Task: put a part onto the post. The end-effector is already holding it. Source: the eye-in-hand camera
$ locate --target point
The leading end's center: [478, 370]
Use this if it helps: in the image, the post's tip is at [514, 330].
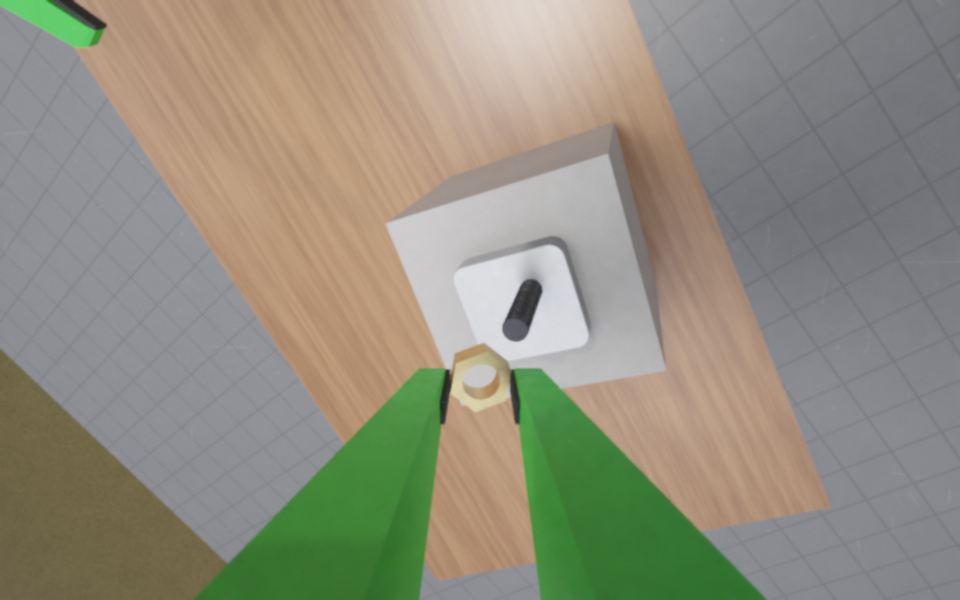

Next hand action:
Tilt the part's back end 15 deg left and 16 deg farther from the camera, pivoting on its leading end. Shift the part 0.005 m right and 0.002 m farther from the camera. Then slide it straight on.
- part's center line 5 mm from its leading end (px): [480, 379]
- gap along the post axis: 0.028 m
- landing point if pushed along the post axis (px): [501, 319]
